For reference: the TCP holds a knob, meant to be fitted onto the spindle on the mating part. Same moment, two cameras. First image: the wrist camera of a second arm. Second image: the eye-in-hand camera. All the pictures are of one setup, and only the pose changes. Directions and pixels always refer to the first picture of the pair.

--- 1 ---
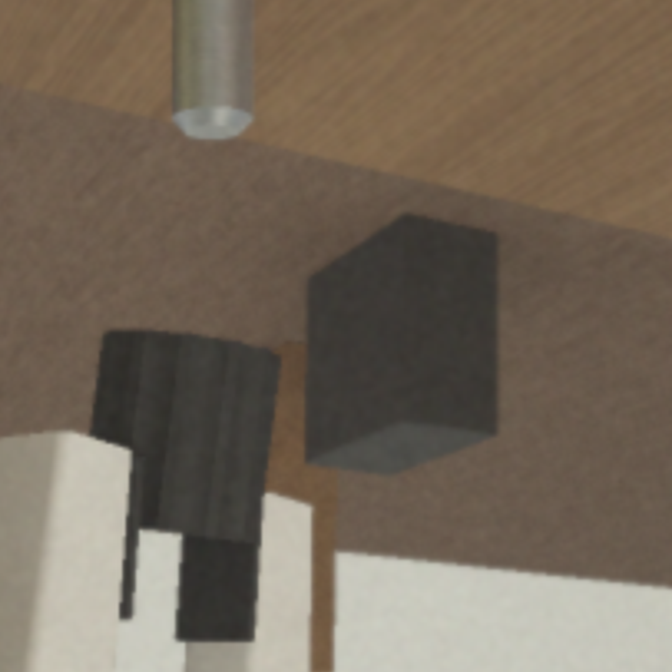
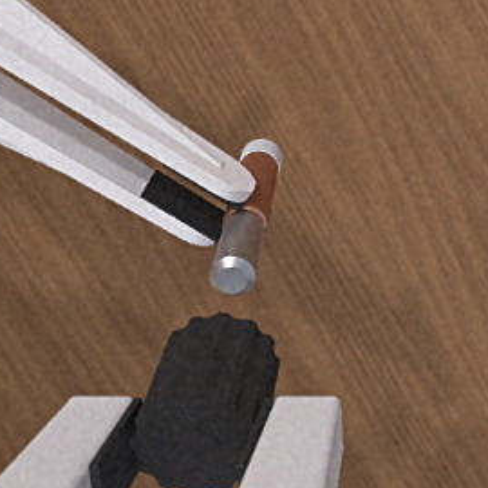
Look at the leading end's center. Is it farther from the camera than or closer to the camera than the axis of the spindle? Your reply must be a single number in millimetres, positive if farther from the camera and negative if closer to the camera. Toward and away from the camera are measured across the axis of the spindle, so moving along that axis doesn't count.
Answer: 2.5
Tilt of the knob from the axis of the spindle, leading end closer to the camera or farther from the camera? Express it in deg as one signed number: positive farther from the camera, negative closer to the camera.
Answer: 0
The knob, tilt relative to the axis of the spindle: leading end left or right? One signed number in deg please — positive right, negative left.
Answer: 7
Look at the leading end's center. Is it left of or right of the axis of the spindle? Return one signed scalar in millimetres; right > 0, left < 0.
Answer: -2.1
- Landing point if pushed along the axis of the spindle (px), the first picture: (191, 138)
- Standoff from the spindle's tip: 20.8 mm

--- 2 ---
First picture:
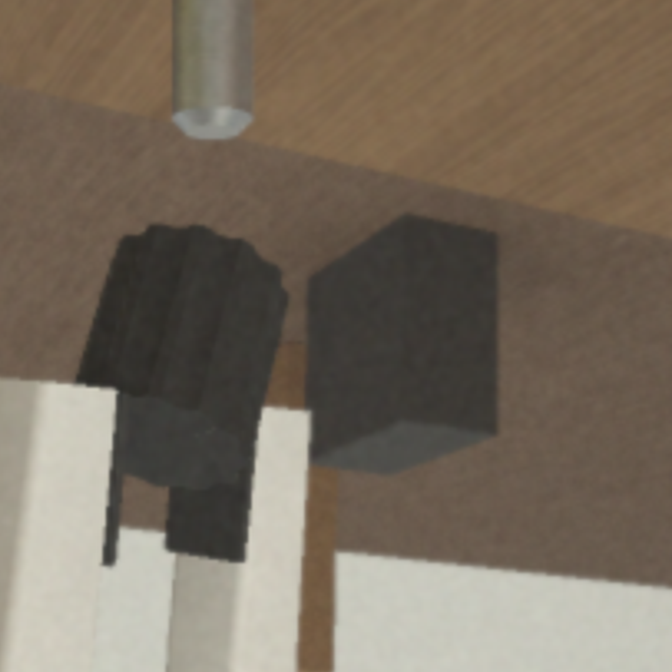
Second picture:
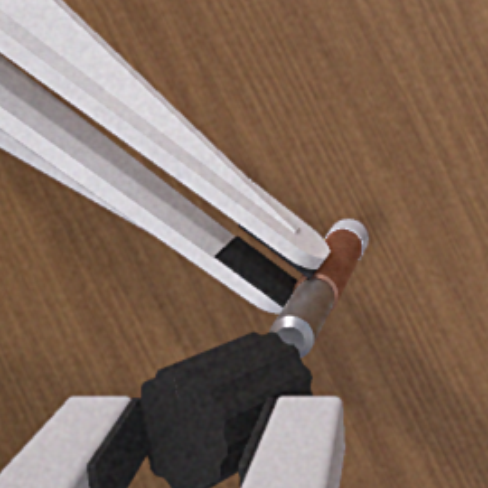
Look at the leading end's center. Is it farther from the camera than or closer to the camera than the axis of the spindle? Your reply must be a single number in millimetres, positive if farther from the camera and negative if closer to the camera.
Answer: 1.2
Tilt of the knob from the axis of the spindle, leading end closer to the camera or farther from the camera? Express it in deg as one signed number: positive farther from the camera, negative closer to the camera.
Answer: 24
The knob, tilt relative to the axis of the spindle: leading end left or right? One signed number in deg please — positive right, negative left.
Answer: 13
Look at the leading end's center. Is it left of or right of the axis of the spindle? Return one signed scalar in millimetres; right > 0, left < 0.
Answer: -1.2
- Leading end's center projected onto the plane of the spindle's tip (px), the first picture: (200, 135)
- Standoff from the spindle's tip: 14.5 mm

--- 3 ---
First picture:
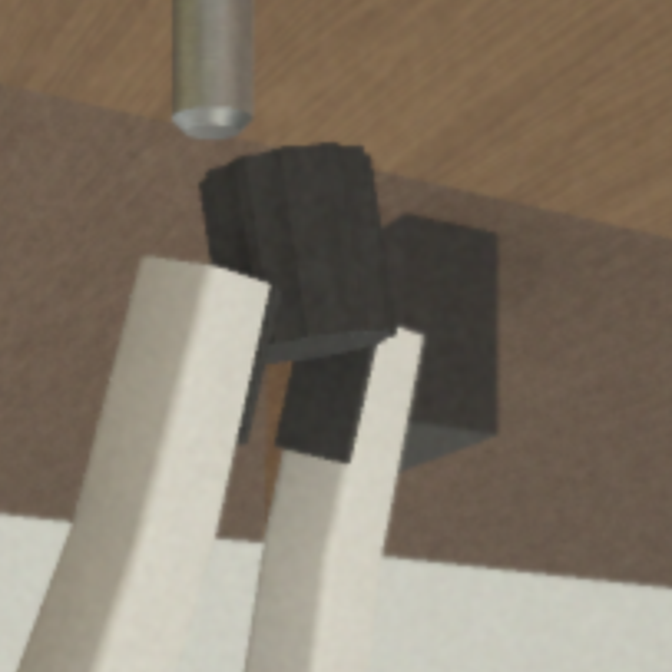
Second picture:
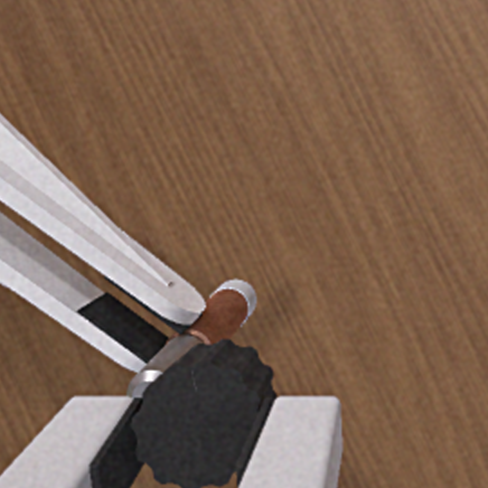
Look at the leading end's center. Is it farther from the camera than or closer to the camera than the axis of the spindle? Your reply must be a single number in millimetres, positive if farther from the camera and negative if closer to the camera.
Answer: 9.2
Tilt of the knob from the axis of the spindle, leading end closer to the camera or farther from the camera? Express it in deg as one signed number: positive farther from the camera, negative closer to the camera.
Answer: 1
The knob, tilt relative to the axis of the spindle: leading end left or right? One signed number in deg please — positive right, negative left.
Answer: -9
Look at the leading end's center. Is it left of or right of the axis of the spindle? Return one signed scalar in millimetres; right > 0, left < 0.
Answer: 7.3
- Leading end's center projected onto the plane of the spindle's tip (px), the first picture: (284, 155)
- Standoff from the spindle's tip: 1.5 mm

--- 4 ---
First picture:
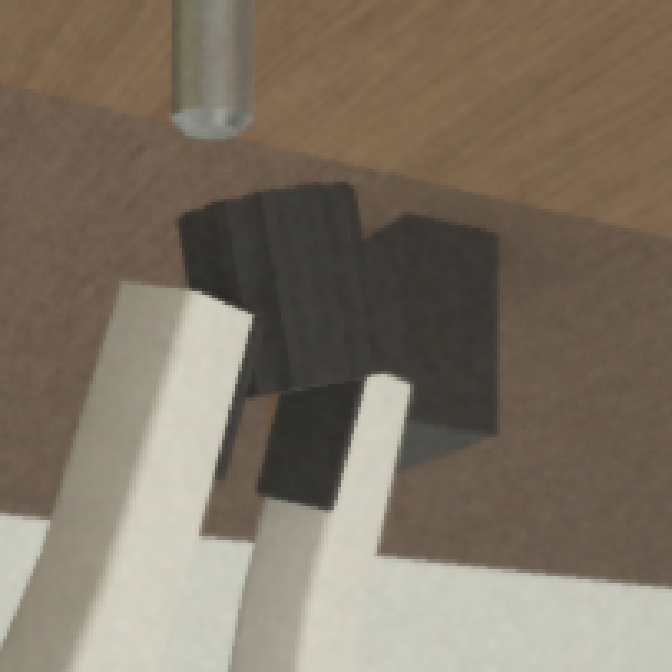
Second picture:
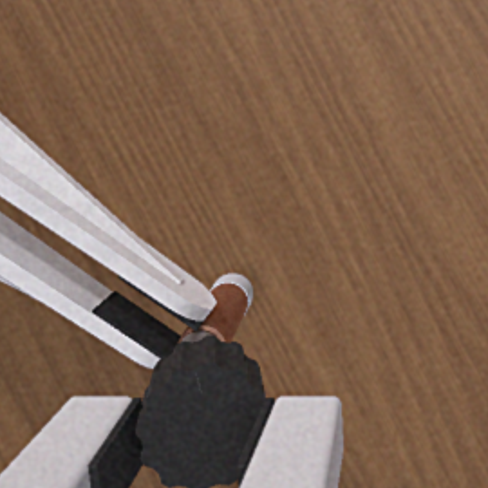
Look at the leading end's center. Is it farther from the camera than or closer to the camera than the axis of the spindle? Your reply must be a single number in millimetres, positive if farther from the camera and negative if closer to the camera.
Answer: 3.3
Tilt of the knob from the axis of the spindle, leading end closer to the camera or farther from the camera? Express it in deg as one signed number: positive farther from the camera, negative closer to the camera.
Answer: -4
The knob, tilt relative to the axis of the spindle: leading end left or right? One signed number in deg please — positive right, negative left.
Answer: -10
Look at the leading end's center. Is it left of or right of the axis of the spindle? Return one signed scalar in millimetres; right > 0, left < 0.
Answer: 5.3
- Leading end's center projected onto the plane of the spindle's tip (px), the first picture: (264, 140)
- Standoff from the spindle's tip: 6.4 mm
